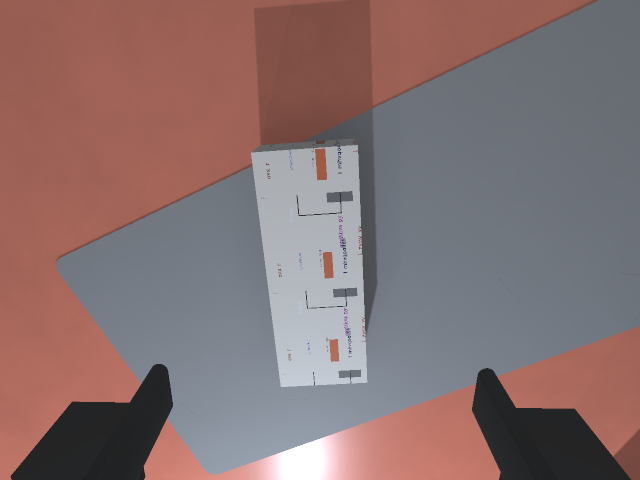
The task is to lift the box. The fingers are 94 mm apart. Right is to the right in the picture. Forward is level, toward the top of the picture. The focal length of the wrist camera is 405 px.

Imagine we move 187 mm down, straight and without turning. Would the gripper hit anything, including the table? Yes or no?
Yes

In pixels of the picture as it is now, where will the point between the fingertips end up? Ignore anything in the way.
(323, 217)

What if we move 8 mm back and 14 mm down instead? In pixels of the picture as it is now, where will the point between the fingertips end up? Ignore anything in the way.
(322, 379)

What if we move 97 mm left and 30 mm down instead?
(70, 332)

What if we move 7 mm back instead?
(322, 404)

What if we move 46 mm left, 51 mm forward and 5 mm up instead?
(144, 236)

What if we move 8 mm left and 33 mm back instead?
(297, 467)

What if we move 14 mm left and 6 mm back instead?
(277, 401)

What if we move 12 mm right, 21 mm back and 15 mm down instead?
(356, 407)

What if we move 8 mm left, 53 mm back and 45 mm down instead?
(305, 415)
